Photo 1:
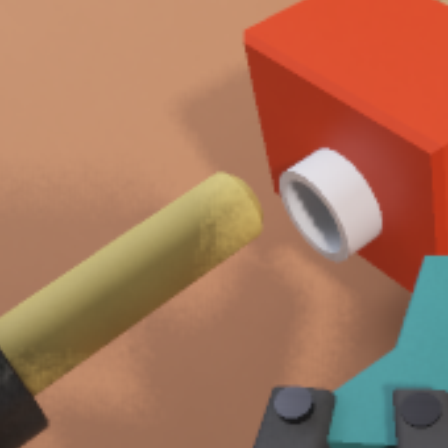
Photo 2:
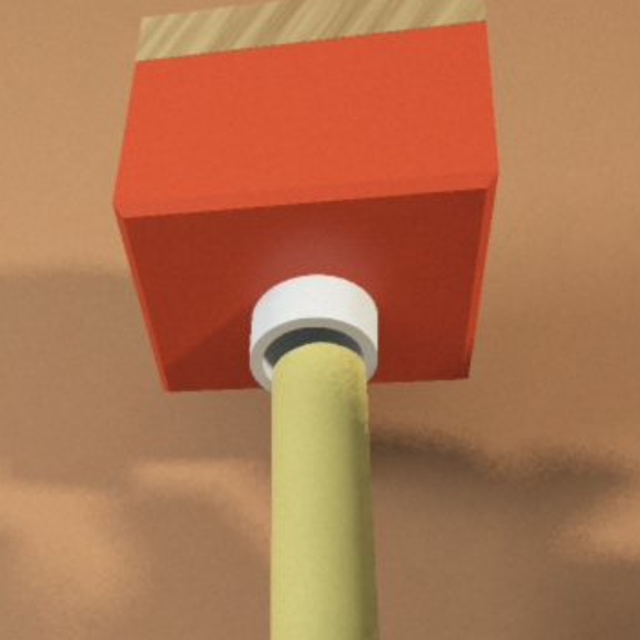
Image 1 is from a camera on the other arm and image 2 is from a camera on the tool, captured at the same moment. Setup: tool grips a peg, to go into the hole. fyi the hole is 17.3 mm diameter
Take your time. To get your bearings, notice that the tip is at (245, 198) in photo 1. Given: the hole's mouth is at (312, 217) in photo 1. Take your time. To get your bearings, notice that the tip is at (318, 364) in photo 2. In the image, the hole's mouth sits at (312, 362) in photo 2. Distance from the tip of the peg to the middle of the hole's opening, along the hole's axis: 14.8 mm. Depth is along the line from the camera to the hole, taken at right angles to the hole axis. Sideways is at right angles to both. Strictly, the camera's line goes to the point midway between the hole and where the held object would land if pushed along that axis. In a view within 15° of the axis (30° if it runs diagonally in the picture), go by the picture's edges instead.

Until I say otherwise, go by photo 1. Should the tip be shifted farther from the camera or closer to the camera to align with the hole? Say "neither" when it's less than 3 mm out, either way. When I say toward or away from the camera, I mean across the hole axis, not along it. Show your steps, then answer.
Photo 1: tip at (245, 198), hole at (312, 217)
Photo 2: tip at (318, 364), hole at (312, 362)
Let g be the gap along the axis, d the offset away from photo 1's camera, and s the offset downward in photo 1
s ≈ -10.0 mm
In photo 1 it looks 8.3 mm out along the axis: 0.92 g + 0.39 d + 0.01 s = 8.3
In photo 2 it looks 0.8 mm across the axis (right is positive): -0.64 d + 0.77 s = 0.8
Solving: g = 14.8 mm, d = -13.3 mm
So: farther
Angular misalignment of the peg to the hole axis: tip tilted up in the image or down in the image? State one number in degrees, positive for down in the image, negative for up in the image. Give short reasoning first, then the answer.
Tip at (245, 198)
30 mm back along its center line: (112, 290)
If it were straight, that would be at (109, 286)
The difference has a component of 5.3 px down in the image
At about 5.91 px/mm, that's 5.3 / 5.91 = 0.9 mm
Its back end leans asin(0.9 / 30) = 2° that way, so its tip points up in the image
So: -2
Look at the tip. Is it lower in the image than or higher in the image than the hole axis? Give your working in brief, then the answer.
Tip at (245, 198), hole at (312, 217)
Gap along the axis ≈ 14.8 mm
Pushed straight in, it lands at (307, 159)
Its miss has a component of 51.1 px up in the image
Scale that way ≈ 5.1 px/mm
Offset = 51.1 / 5.1 = 10.0 mm
So: higher
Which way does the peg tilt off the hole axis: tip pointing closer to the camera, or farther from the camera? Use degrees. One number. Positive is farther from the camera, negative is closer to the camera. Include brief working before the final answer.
If it were straight, the peg would be seen about 70° from end-on
It's seen about 68° from end-on
Its back end leans 70 - 68 = 2° closer to the camera, so its tip points farther from the camera
So: 2
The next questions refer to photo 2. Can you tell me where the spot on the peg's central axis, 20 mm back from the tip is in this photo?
(320, 476)
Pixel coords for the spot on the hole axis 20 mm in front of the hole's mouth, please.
(309, 458)
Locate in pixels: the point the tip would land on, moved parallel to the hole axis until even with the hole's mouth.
(320, 290)
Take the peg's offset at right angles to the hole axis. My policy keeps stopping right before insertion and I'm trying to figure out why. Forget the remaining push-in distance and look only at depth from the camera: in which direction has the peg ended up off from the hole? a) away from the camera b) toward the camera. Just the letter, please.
b
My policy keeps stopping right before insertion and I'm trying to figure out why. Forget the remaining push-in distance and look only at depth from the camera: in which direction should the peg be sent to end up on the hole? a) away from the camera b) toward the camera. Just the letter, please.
a
